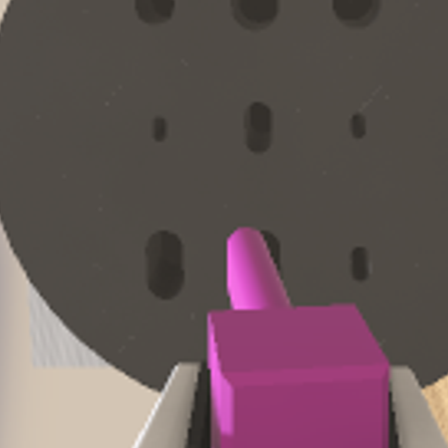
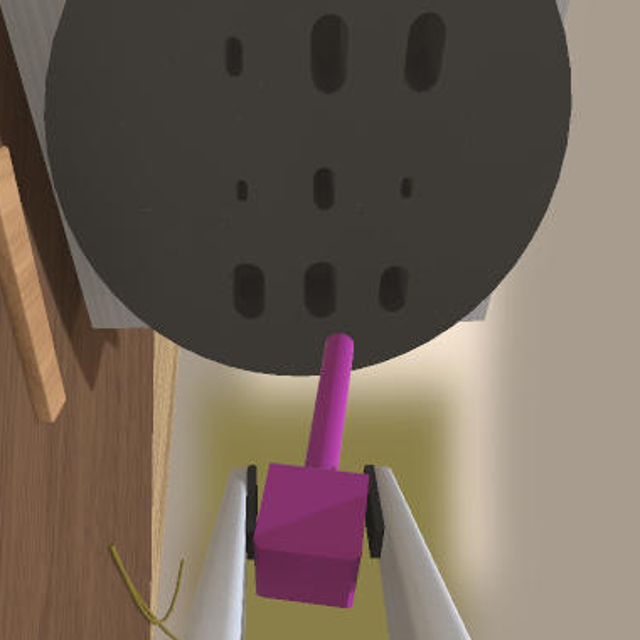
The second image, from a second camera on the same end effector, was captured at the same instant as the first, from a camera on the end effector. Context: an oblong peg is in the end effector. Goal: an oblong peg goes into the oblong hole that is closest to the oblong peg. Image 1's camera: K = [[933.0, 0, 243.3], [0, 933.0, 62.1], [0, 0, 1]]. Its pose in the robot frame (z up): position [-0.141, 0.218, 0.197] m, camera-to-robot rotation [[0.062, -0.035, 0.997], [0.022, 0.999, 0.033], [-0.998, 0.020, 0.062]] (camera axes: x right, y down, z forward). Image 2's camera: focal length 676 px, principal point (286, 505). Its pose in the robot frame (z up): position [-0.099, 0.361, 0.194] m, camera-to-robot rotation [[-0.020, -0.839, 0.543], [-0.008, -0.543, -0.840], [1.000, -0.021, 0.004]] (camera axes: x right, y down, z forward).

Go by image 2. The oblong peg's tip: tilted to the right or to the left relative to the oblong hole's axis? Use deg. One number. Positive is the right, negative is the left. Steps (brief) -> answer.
Tip at (338, 354)
50 mm back along its center line: (310, 542)
If it were straight, that would be at (358, 545)
The difference has a component of 47.5 px to the left
At about 5.86 px/mm, that's 47.5 / 5.86 = 8.1 mm
Its rear end leans asin(8.1 / 50) = 9° that way, so its tip points to the right
So: 9

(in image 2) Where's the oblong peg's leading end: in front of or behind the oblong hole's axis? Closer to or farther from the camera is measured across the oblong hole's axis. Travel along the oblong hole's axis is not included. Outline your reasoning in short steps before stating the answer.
Tip at (338, 354), oblong hole at (324, 189)
Gap along the axis ≈ 82.8 mm
Pushed straight in, it lands at (319, 169)
Its miss has a component of 20.1 px toward the viewer
Scale that way ≈ 3.35 px/mm
Offset = 20.1 / 3.35 = 6.0 mm
So: In front

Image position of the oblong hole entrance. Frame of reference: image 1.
(258, 127)

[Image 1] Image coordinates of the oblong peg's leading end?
(245, 263)

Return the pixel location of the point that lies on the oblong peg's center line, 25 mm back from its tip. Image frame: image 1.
(265, 325)

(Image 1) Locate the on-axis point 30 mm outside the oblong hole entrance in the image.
(252, 154)

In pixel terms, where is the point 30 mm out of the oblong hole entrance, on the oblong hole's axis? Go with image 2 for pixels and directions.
(330, 244)

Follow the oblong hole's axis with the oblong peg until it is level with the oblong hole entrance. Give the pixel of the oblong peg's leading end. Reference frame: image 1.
(264, 151)

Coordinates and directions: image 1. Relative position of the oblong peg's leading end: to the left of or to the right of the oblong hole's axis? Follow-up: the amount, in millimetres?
Right, 1.6 mm

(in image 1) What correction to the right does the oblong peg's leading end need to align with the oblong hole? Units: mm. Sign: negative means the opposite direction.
-1.6
